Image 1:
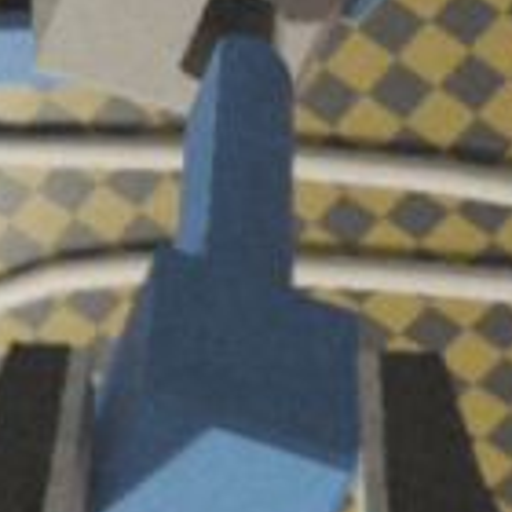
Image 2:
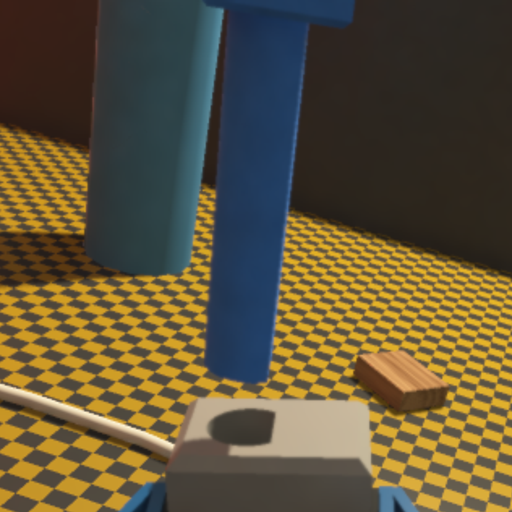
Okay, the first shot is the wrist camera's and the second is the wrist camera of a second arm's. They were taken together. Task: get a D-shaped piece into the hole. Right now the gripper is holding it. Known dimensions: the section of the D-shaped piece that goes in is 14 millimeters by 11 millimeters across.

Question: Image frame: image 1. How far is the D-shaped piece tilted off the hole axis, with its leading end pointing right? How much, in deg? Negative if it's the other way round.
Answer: 5.5
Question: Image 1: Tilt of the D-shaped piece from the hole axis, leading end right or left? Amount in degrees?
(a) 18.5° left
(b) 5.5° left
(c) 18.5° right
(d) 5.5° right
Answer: d
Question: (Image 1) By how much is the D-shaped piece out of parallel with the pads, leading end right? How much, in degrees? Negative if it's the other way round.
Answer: 0.0
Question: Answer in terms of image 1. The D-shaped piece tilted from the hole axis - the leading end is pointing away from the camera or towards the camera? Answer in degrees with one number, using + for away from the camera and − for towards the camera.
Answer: 4.7
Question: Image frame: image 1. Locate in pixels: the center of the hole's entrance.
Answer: (226, 37)
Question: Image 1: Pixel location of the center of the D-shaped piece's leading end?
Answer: (235, 87)
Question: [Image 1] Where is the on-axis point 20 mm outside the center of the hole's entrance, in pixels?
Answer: (240, 125)
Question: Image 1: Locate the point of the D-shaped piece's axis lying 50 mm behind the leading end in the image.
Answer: (222, 329)
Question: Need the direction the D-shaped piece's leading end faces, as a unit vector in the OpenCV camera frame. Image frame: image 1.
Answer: [0.12, -0.50, 0.86]
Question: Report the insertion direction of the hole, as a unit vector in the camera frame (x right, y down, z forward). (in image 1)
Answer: [0.01, -0.56, 0.83]
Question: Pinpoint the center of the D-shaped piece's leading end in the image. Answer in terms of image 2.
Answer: (246, 364)
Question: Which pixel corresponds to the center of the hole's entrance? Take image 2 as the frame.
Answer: (248, 426)
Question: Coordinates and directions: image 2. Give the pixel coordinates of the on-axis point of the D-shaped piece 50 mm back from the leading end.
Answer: (277, 39)
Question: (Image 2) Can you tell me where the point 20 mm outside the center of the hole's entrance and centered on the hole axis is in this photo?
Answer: (244, 317)
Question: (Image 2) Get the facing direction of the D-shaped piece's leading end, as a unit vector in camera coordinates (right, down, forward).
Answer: [-0.15, 0.85, 0.51]
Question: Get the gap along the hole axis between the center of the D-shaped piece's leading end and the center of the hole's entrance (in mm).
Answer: 11.6 mm
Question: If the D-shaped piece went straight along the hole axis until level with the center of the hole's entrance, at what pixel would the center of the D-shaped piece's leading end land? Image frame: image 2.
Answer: (248, 426)
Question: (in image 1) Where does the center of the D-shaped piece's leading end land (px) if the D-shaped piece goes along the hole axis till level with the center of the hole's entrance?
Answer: (227, 38)
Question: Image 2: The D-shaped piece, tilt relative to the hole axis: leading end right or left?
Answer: left
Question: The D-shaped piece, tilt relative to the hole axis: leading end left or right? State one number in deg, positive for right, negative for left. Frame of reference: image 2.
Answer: -6.9
